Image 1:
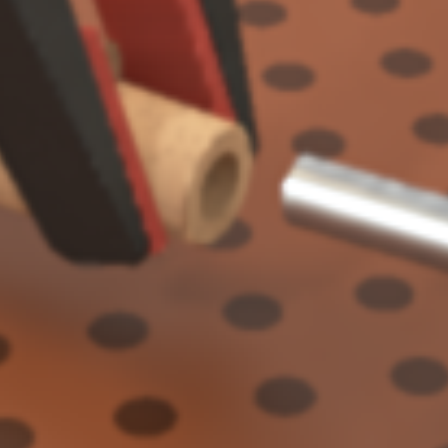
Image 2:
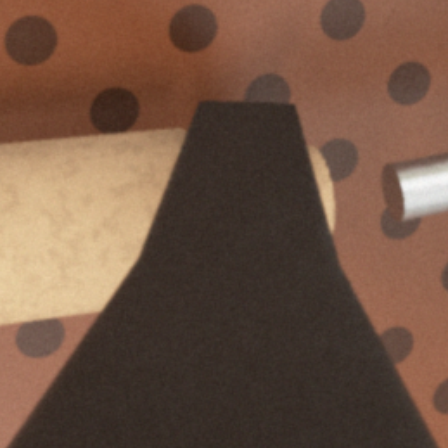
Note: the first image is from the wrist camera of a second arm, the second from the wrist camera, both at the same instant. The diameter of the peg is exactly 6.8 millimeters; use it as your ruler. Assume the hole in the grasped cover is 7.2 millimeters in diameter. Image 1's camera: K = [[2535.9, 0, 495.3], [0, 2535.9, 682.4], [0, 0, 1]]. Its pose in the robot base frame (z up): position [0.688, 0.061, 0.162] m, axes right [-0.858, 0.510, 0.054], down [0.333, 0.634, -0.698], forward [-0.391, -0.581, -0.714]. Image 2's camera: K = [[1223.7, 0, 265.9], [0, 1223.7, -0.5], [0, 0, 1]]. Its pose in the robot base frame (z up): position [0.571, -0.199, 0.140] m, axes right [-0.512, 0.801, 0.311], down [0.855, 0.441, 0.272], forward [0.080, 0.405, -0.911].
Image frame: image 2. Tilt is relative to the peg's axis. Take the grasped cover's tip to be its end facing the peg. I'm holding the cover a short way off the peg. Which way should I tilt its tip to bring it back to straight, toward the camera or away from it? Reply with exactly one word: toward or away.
toward
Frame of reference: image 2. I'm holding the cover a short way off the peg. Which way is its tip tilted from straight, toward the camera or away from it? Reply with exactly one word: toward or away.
away
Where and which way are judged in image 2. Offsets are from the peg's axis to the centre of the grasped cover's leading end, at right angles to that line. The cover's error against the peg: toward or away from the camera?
Away
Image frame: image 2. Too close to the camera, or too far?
Too far.
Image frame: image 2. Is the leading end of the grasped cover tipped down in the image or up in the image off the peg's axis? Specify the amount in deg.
4 degrees down
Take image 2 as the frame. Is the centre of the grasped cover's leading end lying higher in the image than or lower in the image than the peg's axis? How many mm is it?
1.2 mm higher
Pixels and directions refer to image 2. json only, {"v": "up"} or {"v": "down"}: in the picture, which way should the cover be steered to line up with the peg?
{"v": "down"}
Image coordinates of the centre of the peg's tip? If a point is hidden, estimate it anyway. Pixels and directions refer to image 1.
(298, 189)
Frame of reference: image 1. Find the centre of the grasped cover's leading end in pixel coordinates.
(219, 186)
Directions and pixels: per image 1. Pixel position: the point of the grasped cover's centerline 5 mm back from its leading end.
(176, 170)
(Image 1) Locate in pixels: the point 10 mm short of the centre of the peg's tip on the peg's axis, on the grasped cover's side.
(205, 161)
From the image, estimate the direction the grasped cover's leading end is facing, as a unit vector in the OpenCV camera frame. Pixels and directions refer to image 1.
[0.88, 0.38, -0.30]
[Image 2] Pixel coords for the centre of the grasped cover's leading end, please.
(316, 197)
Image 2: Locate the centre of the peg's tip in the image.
(392, 192)
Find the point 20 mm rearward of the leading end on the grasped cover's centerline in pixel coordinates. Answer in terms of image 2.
(147, 216)
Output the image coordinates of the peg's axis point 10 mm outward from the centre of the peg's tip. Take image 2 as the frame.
(312, 209)
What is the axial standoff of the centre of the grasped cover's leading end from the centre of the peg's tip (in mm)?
8.6
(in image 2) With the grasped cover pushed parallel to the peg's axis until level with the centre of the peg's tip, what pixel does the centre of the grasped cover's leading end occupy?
(384, 183)
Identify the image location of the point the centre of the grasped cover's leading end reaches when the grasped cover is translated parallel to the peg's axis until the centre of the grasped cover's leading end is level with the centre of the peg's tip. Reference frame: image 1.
(298, 210)
